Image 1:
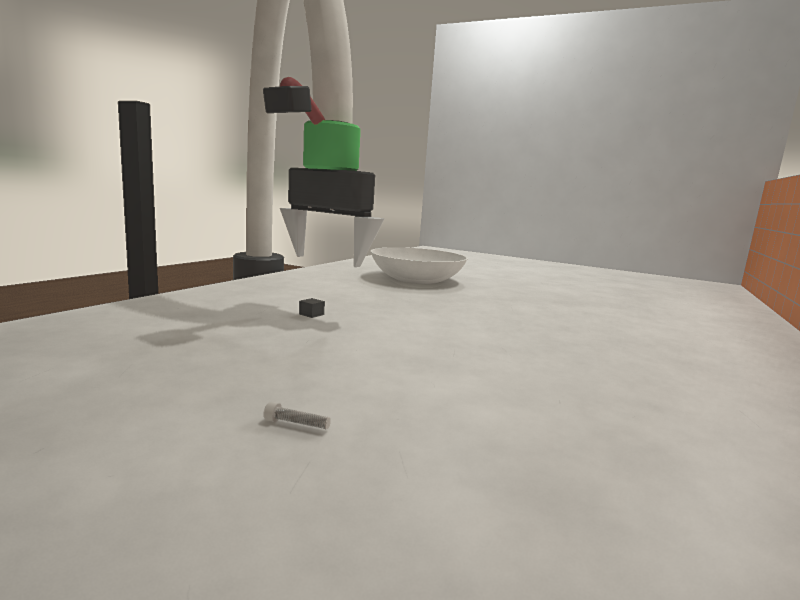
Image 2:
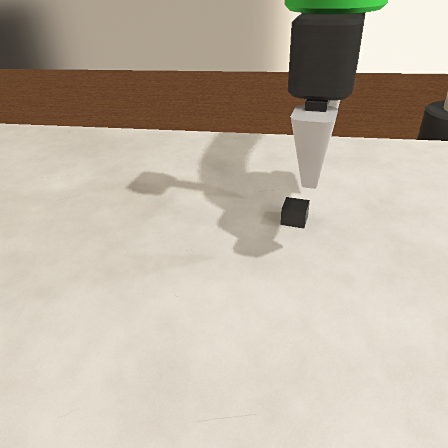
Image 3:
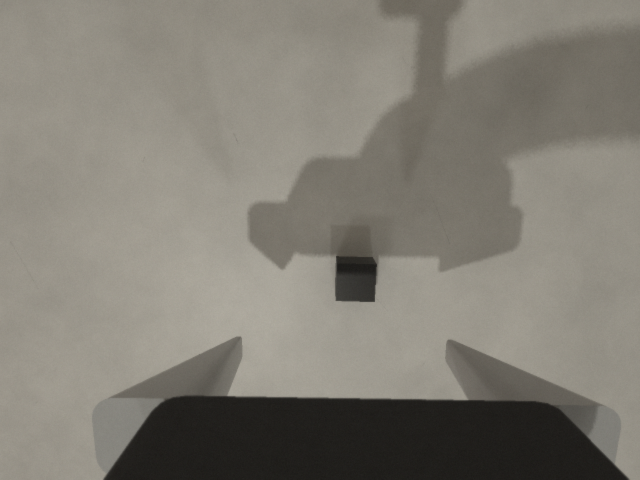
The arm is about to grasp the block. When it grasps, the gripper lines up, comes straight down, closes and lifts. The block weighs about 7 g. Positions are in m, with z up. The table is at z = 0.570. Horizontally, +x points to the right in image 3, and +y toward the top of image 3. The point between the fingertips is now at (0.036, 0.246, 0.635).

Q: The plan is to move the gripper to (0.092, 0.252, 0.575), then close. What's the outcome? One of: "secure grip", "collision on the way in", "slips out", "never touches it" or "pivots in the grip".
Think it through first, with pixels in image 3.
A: Open fingertips: (358, 289) and (509, 291)
Their height above the table: 0.005 m
Way in: a finger hits the block at (360, 289).
Answer: collision on the way in

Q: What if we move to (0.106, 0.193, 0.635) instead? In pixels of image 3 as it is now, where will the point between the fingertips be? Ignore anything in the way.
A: (497, 457)

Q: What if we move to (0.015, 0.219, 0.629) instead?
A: (295, 398)
